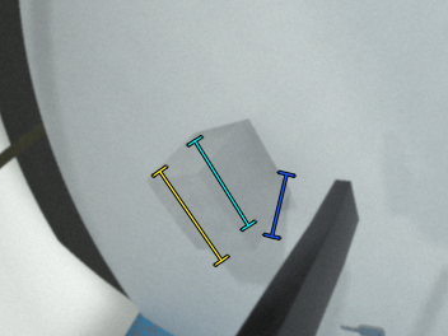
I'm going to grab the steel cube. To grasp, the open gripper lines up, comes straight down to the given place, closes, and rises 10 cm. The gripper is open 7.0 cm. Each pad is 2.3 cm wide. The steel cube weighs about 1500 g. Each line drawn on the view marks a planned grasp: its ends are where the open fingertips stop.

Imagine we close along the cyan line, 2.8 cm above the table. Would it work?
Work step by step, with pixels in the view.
Open fingertips: (194, 141) and (248, 225)
Way in: clear.
The fingers overlap it by 3.0 cm from their tips.
Width at the pads: 5.8 cm
Once gripped, the pads press on it head-on.
Weight: about 1500 g
Center of mass: (219, 186), 0.1 cm horizontally from the middle of where it's gripped
The pads can hold that.
Answer: Yes
